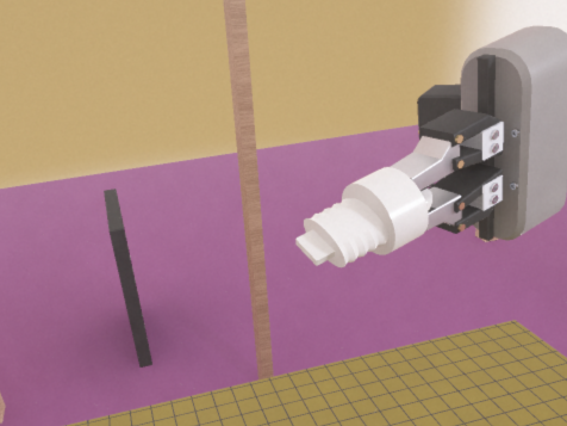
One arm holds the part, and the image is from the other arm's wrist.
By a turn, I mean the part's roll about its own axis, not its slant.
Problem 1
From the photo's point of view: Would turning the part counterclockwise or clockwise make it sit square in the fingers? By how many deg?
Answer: Counterclockwise, 21.8°
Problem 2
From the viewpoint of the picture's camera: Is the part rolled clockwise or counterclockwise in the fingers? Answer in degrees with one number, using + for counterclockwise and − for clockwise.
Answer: -21.8
